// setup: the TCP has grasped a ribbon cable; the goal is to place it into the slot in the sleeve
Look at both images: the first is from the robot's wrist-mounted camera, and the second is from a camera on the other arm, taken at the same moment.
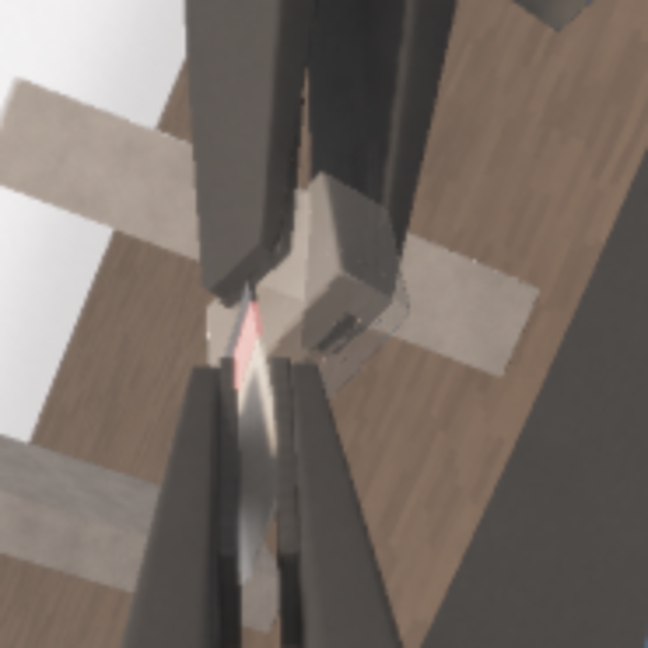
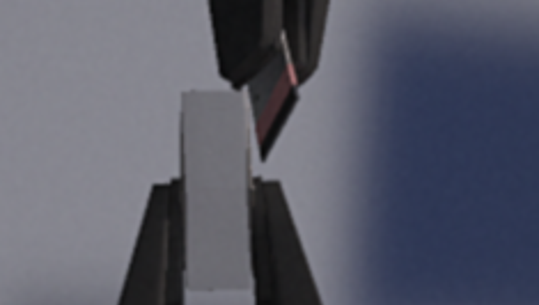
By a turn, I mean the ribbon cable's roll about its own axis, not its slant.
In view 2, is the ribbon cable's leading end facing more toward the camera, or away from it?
Toward
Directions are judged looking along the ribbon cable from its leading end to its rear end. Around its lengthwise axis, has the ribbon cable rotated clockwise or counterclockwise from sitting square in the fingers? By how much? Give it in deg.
15 degrees counterclockwise
